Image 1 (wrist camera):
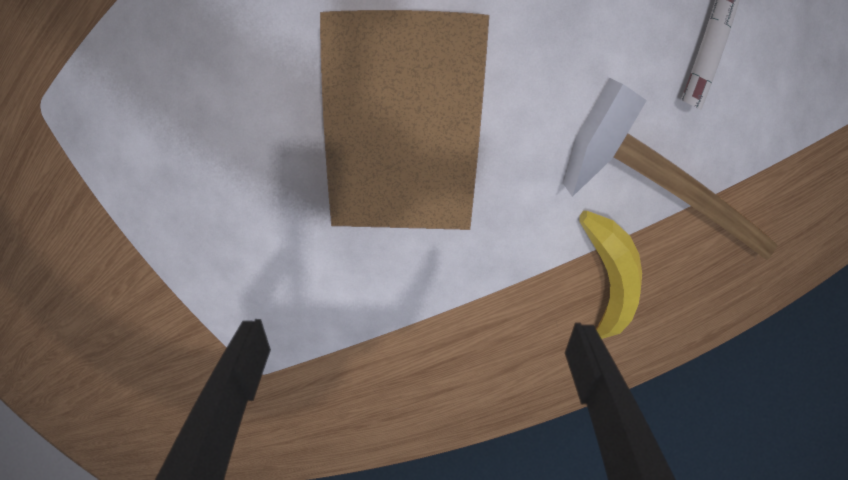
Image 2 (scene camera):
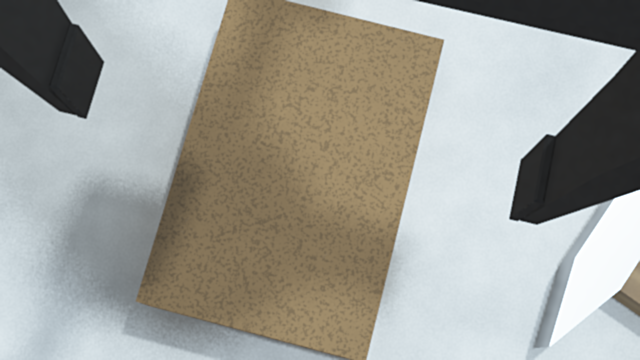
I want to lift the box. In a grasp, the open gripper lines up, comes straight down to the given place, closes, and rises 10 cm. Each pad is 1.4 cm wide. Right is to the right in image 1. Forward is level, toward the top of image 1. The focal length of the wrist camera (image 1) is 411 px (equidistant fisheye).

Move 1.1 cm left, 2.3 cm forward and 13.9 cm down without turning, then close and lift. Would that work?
Yes
